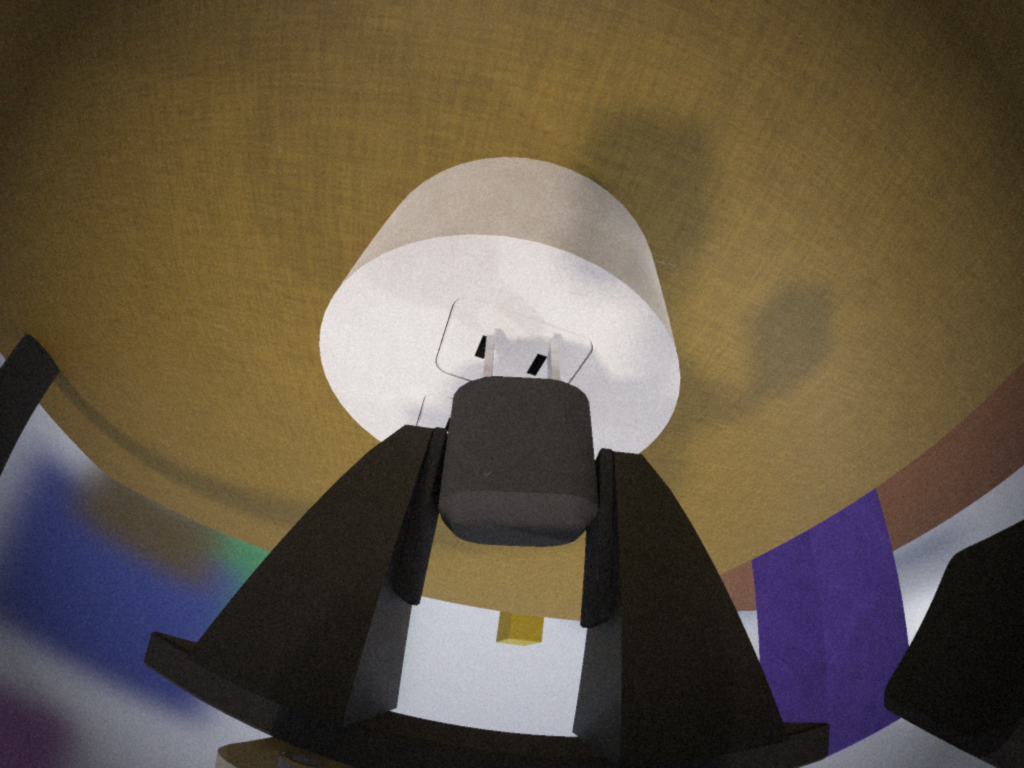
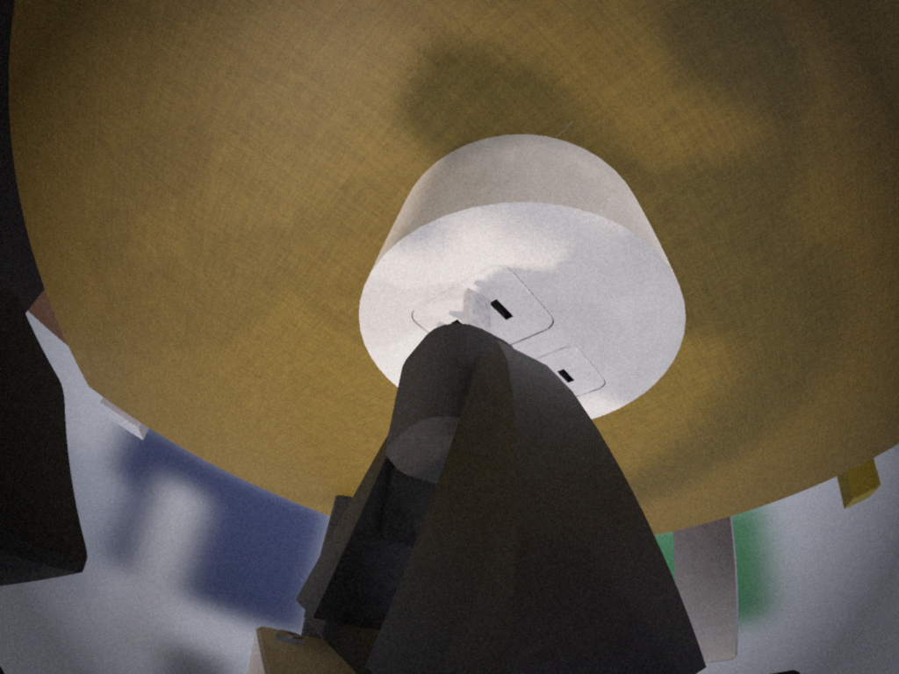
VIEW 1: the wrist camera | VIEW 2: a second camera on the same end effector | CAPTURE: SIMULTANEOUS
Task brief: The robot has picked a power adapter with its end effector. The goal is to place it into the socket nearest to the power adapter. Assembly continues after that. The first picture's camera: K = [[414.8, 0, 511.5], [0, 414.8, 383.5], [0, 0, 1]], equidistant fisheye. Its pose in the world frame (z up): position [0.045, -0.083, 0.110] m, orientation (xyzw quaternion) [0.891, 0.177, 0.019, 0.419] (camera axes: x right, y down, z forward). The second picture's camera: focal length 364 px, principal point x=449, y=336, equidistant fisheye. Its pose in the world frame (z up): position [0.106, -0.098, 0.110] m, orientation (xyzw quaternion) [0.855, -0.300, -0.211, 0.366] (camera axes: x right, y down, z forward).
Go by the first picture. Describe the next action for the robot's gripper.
Tilt the power adapter's back end 5° left, pivoting on its tip. Twist it 17° clockwise, as seen from its back end. Move the power adapter 2 mm left and 7 mm to the far side. Then push it straight in.
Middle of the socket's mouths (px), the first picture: x=510, y=356
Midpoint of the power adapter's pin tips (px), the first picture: x=521, y=345
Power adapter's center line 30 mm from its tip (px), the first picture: x=518, y=478
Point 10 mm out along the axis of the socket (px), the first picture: x=504, y=390
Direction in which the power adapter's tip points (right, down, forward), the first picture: [0.03, -0.77, 0.63]
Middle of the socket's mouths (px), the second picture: x=481, y=319
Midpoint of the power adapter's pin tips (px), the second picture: x=462, y=311
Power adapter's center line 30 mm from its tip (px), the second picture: x=453, y=420
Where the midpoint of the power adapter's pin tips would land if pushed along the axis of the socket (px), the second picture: x=464, y=302
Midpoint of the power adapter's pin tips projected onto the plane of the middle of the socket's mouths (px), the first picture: x=523, y=335
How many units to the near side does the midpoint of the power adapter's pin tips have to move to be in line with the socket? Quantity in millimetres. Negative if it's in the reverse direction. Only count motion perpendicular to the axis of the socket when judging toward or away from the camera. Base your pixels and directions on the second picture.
-5
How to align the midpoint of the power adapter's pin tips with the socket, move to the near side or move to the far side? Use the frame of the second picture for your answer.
Far side
